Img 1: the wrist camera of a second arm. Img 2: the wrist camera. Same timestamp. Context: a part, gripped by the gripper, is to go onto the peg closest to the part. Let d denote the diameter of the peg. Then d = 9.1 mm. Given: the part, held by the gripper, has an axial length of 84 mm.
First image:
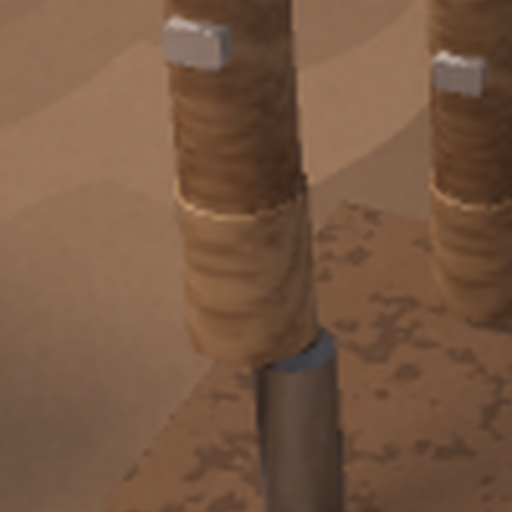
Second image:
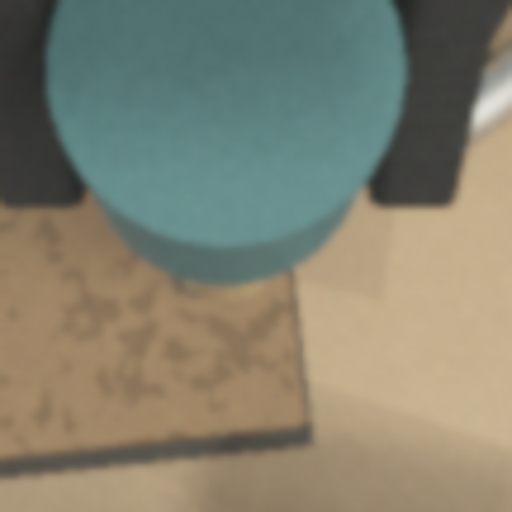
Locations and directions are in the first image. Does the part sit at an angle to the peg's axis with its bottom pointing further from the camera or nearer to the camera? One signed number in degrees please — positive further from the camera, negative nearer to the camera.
-6
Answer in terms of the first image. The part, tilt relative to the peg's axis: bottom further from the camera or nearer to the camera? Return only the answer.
Nearer
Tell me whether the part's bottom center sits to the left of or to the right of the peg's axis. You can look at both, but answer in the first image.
Left
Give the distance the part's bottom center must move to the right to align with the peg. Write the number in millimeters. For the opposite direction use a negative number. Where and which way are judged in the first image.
4
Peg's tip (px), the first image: (292, 335)
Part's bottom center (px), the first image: (253, 333)
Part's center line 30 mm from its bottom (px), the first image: (233, 81)
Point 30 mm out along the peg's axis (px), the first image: (275, 100)
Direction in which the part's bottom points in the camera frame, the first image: [-0.03, 0.87, 0.48]
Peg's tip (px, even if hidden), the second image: (208, 228)
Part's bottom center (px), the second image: (226, 252)
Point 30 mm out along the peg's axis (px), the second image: (228, 169)
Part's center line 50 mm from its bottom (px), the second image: (225, 175)
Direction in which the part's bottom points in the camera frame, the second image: [0.00, 0.04, 1.00]
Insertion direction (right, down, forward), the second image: [-0.08, 0.10, 0.99]
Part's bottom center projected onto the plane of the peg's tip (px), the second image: (225, 253)
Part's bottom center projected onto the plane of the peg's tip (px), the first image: (254, 338)
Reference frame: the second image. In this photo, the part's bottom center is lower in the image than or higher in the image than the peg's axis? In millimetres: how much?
Lower, 3 mm
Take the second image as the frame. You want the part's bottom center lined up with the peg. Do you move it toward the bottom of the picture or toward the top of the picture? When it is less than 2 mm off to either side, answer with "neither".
Up
